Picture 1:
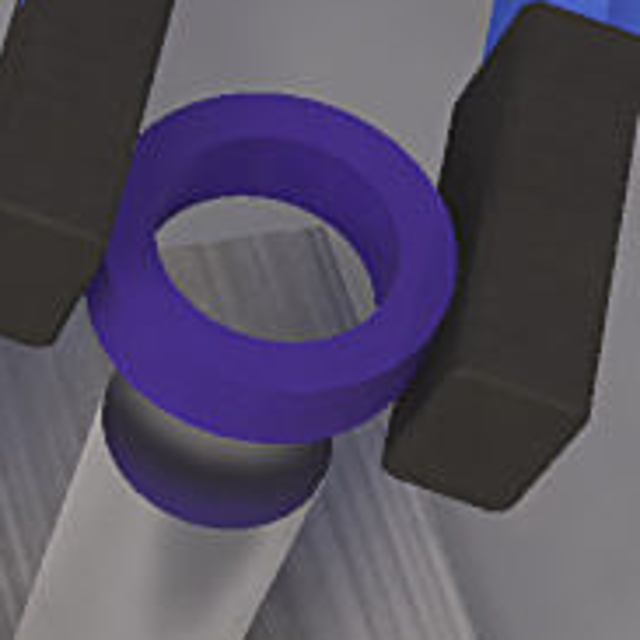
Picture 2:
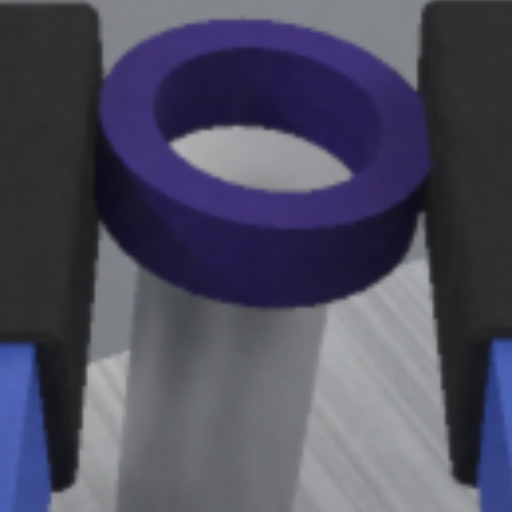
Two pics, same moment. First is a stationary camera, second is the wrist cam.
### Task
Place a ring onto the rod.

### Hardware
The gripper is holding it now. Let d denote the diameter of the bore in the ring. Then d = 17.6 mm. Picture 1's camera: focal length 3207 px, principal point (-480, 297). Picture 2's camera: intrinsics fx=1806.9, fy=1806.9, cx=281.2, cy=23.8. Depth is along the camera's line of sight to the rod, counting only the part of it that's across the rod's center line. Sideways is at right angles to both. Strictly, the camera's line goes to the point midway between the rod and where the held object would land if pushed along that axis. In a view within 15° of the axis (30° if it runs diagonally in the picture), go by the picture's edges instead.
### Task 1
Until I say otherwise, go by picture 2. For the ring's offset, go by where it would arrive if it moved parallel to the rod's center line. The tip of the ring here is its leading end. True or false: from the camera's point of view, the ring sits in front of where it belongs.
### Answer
True
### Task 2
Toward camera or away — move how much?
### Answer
9 mm away from the camera.
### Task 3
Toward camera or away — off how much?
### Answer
9 mm toward the camera.
